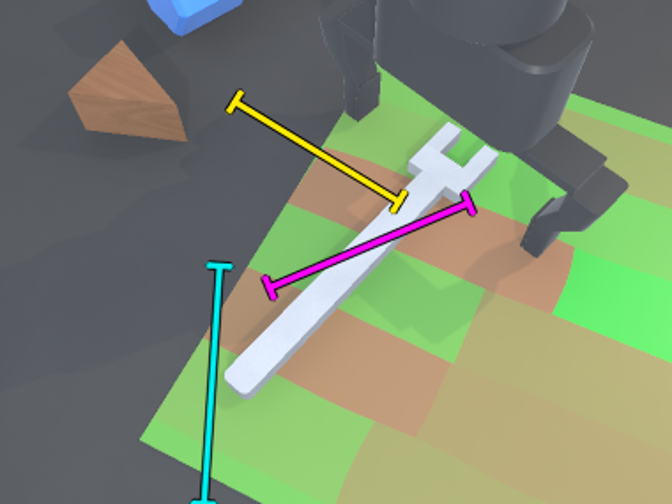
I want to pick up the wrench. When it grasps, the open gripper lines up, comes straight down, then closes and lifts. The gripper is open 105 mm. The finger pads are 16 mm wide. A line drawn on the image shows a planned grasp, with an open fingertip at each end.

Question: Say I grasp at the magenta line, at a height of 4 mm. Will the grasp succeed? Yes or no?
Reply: No
